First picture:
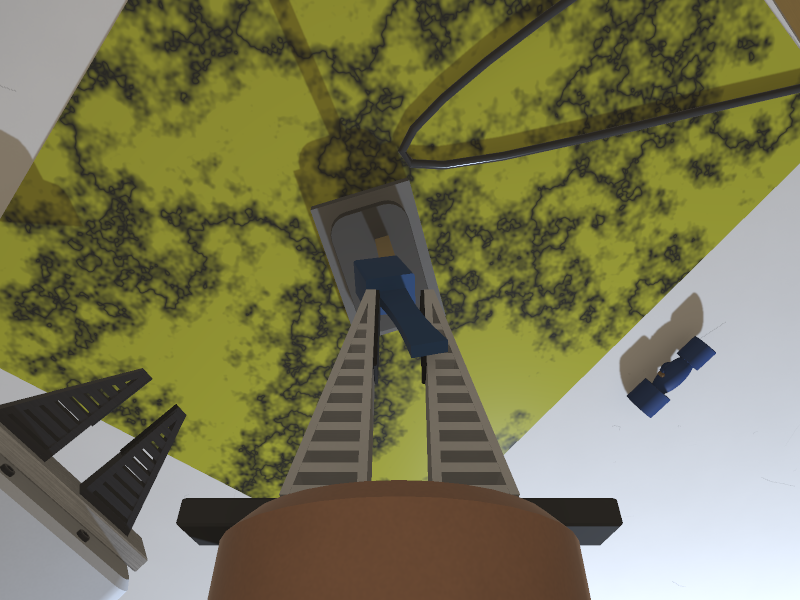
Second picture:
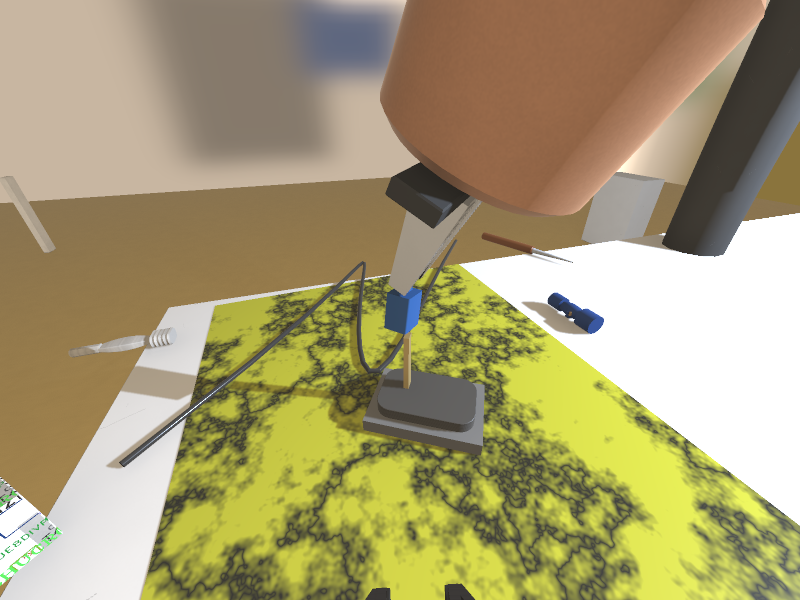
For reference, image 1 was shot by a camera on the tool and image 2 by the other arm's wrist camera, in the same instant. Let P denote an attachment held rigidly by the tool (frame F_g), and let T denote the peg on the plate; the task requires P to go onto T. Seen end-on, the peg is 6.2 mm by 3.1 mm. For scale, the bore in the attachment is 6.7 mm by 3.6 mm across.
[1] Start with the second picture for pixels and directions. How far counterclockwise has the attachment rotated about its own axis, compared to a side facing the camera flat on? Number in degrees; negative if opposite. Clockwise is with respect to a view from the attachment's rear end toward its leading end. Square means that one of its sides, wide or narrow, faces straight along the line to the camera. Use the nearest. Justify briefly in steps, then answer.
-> Across its leading end, its midline runs from (390, 322) to (412, 329)
Square to the camera, that would run from (389, 324) to (413, 327)
So it's rolled about 24° clockwise
Final answer: -24
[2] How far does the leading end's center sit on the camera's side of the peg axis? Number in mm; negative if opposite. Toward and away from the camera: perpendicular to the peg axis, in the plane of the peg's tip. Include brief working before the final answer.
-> The second picture: leading end at (401, 325), peg at (407, 335)
The first picture: leading end at (376, 274), peg at (389, 267)
Let g be the gap along the axis, d the offset away from the second picture's camera, and s the offset to the right in the second picture
s ≈ -3.2 mm
In the second picture it looks 4.9 mm out along the axis: 0.8 g + 0.6 d + 0.01 s = 4.9
In the first picture it looks -5.2 mm across the axis (right is positive): 0.96 d + 0.26 s = -5.2
Solving: g = 9.6 mm, d = -4.6 mm
Final answer: 4.6
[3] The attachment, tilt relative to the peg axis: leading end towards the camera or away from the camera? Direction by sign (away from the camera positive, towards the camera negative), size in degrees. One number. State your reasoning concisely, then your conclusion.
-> Leading end at (401, 325)
10 mm back along its center line: (403, 308)
If it were straight, that would be at (401, 310)
The difference has a component of 1.5 px away from the camera
At about 1.03 px/mm, that's 1.5 / 1.03 = 1.5 mm
Its rear end leans asin(1.5 / 10) = 9° that way, so its leading end points towards the camera
Final answer: -9
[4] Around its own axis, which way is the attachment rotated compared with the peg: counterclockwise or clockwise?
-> clockwise
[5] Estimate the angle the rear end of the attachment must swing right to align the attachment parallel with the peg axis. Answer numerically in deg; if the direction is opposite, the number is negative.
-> -6
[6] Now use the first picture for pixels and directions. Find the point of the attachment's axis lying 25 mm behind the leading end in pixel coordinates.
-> (395, 301)
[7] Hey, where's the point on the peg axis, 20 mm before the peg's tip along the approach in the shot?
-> (395, 286)
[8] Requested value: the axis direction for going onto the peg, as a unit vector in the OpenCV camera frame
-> [-0.10, -0.38, 0.92]
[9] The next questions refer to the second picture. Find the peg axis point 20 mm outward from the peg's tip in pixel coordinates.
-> (407, 304)
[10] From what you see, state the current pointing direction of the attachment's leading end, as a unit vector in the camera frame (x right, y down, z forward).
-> [-0.10, 0.92, 0.38]
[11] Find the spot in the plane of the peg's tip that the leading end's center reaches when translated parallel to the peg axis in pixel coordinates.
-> (401, 340)
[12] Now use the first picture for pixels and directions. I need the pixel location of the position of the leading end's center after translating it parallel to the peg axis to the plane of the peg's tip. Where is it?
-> (375, 266)
